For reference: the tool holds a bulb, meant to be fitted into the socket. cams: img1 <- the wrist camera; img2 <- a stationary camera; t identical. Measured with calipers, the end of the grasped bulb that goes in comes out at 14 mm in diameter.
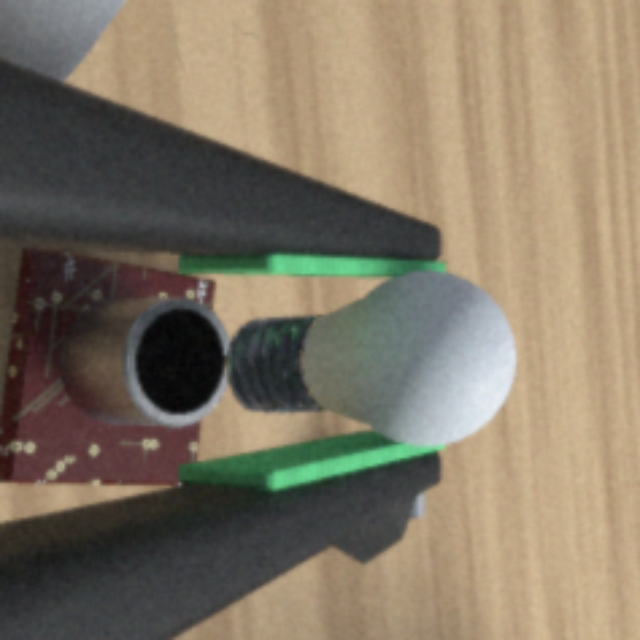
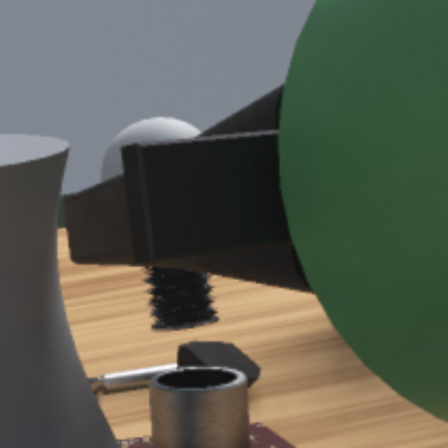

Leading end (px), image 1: (255,366)
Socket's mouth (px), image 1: (181,361)
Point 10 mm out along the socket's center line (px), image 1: (228,361)
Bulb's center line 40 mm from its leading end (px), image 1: (497,354)
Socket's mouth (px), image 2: (197,378)
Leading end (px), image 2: (185,326)
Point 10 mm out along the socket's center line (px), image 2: (194,327)
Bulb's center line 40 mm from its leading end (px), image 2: (151,123)
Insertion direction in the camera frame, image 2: [0.08, 0.99, 0.12]
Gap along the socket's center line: 9 mm
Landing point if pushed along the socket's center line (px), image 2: (188,371)
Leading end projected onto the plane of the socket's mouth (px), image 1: (214,365)
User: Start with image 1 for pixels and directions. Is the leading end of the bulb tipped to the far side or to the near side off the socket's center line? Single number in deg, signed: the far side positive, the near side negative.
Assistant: -9.2
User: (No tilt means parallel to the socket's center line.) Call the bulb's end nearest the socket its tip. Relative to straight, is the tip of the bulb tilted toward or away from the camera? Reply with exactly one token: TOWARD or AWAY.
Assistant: TOWARD
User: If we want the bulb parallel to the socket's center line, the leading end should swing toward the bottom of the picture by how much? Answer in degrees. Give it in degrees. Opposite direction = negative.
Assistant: -2.6
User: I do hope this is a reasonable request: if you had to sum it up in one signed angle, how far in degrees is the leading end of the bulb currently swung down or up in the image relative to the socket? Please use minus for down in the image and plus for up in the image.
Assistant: -2.6°
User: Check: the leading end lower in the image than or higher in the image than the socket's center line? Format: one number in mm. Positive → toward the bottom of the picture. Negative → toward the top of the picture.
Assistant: +1
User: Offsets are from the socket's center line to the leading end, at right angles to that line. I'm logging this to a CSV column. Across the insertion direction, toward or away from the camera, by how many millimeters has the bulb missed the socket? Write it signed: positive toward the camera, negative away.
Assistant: -6
